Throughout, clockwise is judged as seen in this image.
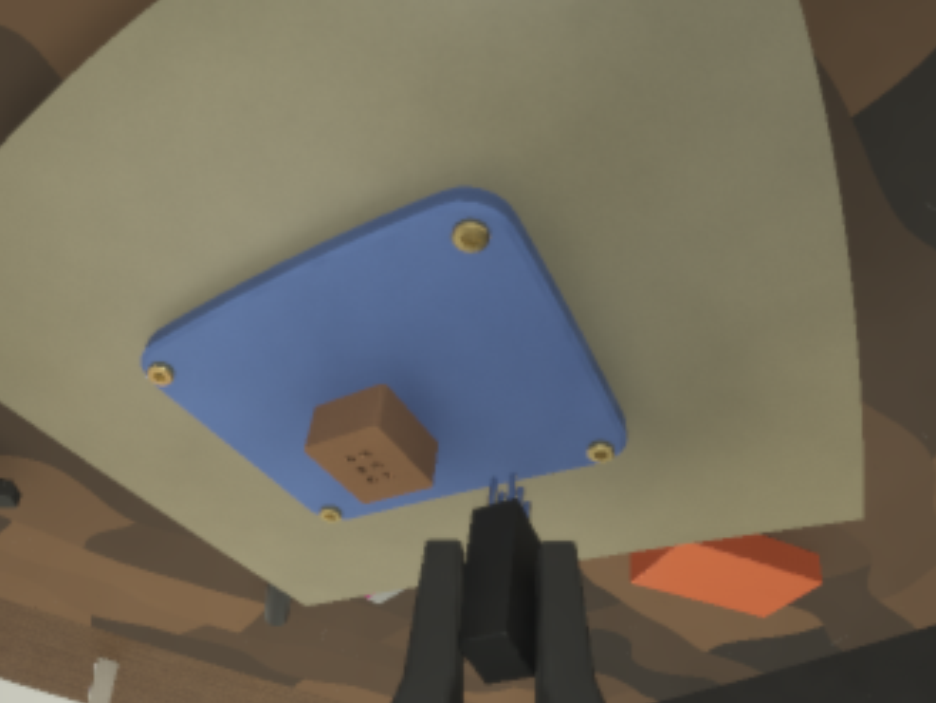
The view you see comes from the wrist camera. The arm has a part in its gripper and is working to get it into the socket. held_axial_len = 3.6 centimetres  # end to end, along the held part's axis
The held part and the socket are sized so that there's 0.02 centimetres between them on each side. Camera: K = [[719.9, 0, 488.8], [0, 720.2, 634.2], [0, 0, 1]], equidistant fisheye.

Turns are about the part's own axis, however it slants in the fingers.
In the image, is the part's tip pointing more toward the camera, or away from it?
Away

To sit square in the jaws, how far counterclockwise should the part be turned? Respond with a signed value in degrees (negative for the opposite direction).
-23.0
